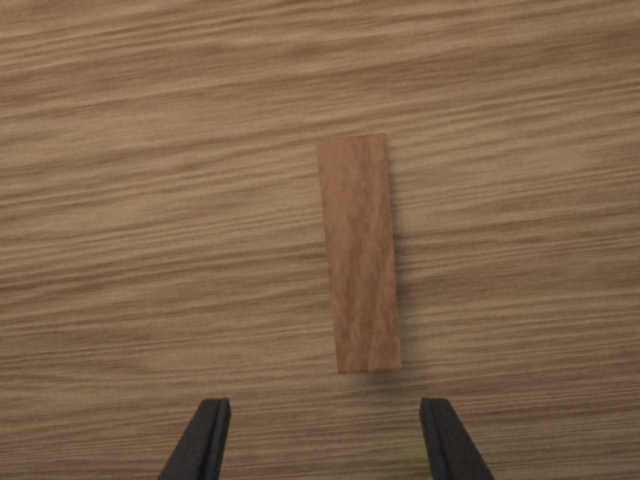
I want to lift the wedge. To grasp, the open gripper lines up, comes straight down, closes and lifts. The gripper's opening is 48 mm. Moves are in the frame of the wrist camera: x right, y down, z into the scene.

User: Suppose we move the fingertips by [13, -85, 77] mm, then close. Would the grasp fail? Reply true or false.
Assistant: true

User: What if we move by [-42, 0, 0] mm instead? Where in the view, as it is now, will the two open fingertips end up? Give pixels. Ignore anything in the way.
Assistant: [66, 405] and [255, 404]

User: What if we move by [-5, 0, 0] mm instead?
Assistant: [212, 405] and [401, 404]
